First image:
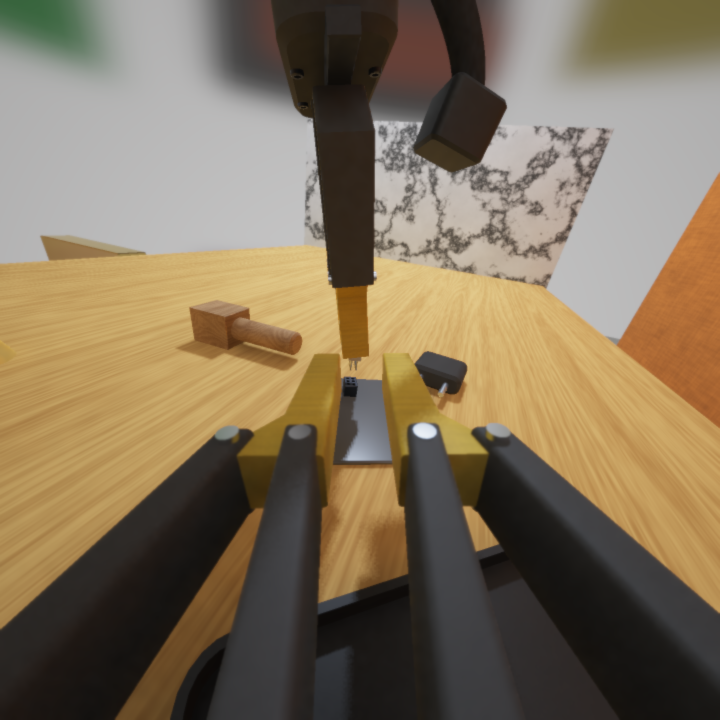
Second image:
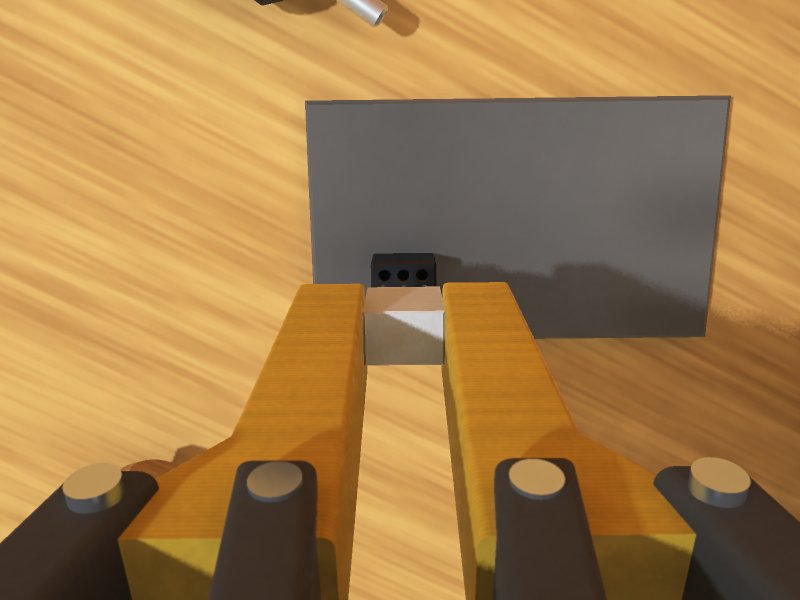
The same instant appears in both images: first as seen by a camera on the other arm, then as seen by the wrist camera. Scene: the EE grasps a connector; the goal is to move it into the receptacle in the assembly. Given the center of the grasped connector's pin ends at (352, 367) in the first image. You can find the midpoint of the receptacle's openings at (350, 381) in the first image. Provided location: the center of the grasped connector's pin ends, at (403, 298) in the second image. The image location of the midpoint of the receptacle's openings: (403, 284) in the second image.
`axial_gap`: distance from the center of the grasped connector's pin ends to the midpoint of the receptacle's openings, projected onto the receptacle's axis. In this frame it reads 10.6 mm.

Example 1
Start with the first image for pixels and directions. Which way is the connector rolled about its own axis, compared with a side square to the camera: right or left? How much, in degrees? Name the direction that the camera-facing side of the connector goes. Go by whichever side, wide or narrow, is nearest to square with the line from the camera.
Can't tell exactly from this view: probably between 21.0° left and 16.0° right. A closer look or another angle would help.
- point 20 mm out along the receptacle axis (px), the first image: (353, 354)
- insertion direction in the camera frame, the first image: [-0.12, 0.88, 0.45]
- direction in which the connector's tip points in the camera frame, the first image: [-0.12, 0.88, 0.45]
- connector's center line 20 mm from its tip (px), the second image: (404, 334)
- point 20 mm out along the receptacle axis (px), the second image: (403, 314)
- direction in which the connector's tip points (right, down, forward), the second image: [0.00, -0.26, 0.97]
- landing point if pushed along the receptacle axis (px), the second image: (403, 284)
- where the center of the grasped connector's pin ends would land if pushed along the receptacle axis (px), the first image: (350, 381)
